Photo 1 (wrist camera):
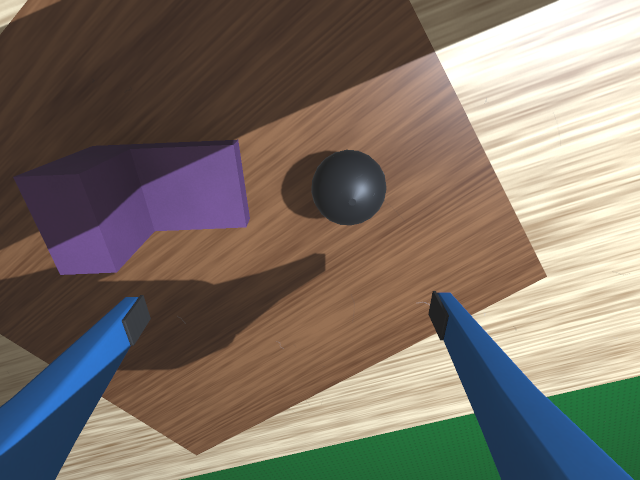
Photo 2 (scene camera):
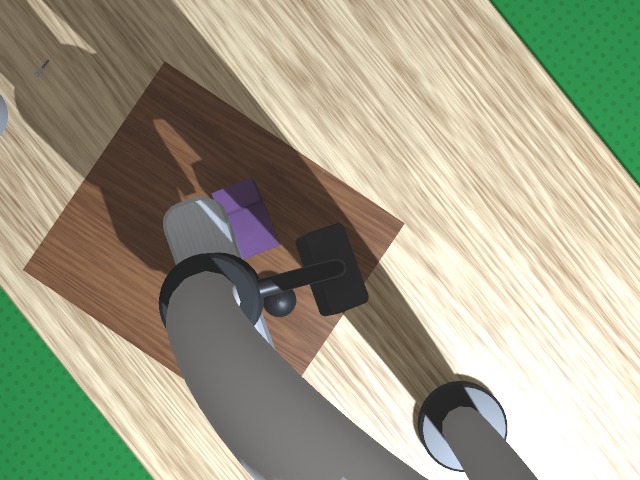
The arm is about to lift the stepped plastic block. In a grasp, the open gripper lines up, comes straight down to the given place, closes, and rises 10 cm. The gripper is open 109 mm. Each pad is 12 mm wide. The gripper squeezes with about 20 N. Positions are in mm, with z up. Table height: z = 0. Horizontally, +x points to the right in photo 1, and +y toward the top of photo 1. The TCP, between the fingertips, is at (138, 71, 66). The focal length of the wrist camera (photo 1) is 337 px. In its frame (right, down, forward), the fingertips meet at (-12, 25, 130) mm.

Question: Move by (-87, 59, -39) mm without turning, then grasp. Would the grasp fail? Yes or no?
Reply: Yes

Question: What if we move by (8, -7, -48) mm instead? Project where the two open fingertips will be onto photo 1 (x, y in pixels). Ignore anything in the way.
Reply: (205, 257) and (415, 254)

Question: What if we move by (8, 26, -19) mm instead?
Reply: (172, 224) and (445, 221)

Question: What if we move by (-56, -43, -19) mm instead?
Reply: (70, 352) and (292, 348)

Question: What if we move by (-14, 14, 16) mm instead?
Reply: (71, 305) and (407, 300)

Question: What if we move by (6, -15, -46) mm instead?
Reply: (204, 272) and (411, 269)

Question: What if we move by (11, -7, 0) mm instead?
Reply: (181, 321) and (455, 316)
